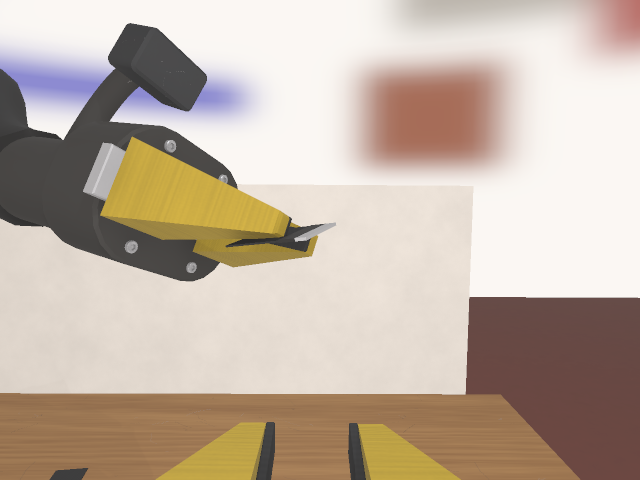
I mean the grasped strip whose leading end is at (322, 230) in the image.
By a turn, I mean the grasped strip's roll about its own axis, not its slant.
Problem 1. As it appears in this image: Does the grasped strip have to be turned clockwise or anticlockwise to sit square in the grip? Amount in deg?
Clockwise, 29°
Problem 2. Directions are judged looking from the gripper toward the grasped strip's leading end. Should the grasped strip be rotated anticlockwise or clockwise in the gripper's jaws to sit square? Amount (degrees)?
Anticlockwise, 29°
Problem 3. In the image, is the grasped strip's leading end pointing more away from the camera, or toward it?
Toward
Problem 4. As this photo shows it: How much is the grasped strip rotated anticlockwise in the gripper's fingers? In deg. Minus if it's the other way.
29
